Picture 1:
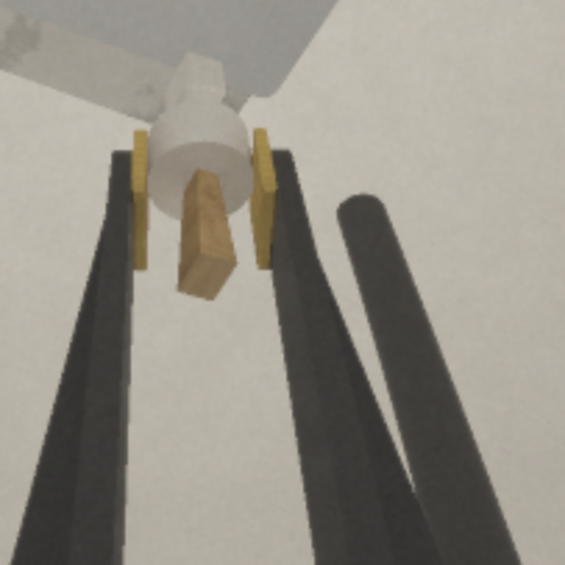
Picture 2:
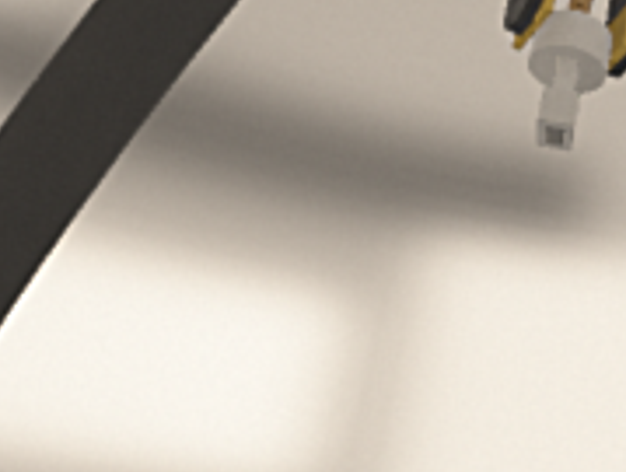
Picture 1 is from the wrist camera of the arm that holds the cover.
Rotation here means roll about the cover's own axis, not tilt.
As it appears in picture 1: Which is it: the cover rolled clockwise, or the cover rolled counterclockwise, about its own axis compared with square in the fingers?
Clockwise
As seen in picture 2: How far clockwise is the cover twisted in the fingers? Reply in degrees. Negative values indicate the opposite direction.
-23
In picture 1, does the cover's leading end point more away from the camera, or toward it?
Away
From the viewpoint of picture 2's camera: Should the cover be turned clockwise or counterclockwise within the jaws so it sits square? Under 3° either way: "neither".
Clockwise
